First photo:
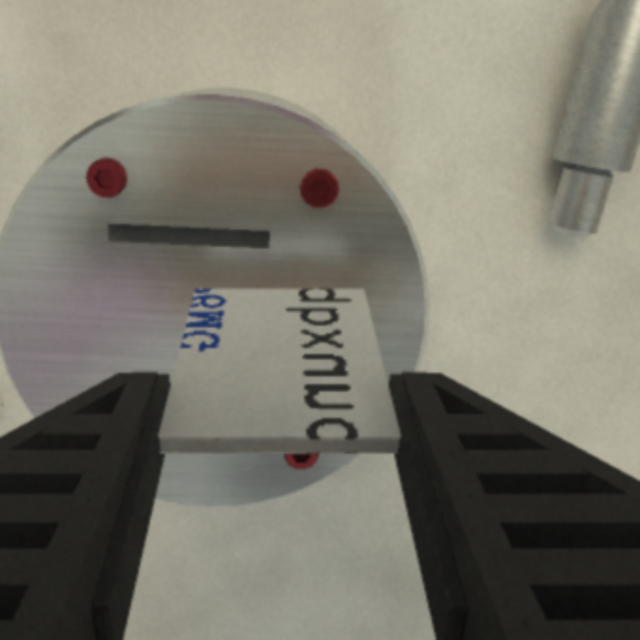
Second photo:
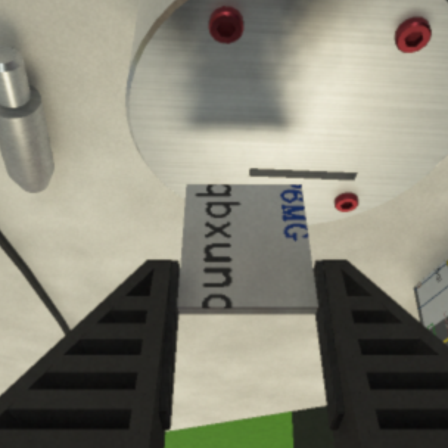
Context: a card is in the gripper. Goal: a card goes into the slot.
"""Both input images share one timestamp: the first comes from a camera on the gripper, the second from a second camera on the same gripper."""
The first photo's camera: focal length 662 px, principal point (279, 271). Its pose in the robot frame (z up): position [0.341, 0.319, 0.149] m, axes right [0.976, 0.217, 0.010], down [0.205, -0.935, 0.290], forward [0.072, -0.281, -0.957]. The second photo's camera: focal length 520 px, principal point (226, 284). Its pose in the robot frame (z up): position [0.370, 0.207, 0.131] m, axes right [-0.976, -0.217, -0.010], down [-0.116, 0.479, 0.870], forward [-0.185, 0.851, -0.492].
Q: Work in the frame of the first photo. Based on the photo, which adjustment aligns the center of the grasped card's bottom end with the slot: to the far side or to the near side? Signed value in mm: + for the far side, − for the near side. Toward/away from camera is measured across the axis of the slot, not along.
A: -3.3
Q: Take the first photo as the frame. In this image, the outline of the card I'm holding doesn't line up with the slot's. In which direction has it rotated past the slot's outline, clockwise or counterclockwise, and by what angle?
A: Counterclockwise, 3°.
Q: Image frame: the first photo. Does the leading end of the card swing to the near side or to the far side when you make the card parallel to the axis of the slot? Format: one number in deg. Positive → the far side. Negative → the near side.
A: 9
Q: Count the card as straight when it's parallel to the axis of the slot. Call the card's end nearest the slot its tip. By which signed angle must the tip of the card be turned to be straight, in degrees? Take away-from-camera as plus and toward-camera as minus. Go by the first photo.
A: +9°
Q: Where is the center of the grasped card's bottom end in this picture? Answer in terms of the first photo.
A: (279, 295)
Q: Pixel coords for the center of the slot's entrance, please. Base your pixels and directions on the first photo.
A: (189, 236)
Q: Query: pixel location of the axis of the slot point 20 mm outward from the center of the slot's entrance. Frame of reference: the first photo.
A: (169, 274)
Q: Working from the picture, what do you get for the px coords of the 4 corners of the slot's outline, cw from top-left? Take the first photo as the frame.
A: (107, 223), (270, 231), (269, 248), (108, 241)
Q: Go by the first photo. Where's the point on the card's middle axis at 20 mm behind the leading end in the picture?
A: (279, 376)
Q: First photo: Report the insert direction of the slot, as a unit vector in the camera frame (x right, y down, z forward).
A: [-0.01, -0.29, 0.96]
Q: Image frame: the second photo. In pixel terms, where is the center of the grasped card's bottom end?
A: (243, 187)
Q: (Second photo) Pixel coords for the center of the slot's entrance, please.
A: (302, 174)
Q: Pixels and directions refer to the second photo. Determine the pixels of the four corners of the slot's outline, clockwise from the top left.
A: (249, 168), (357, 172), (354, 180), (248, 176)
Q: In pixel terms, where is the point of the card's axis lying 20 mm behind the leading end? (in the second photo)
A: (246, 259)
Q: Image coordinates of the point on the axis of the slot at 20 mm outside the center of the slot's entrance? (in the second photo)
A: (308, 247)
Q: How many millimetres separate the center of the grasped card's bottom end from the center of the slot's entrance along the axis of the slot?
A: 9.3 mm
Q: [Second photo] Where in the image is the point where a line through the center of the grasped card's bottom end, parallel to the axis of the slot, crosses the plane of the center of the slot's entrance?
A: (243, 154)
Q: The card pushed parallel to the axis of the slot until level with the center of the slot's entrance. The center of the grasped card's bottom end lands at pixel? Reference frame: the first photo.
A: (278, 275)
